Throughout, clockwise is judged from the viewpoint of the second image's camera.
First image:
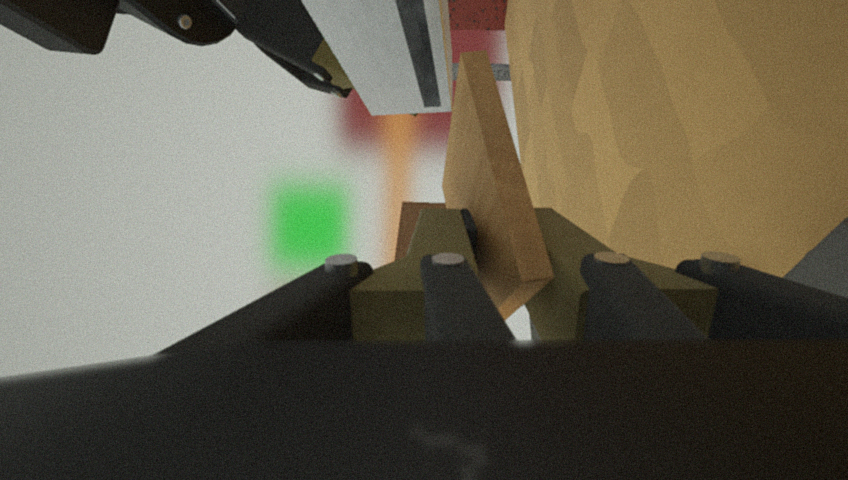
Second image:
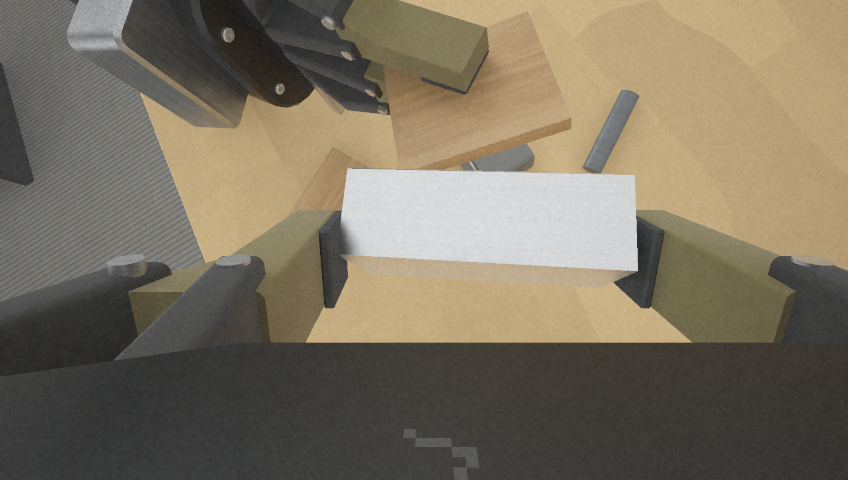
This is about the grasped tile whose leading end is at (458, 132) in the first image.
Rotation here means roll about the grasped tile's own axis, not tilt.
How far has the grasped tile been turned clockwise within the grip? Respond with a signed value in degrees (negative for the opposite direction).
-3

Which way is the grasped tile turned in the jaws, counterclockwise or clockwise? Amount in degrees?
Counterclockwise, 3 degrees
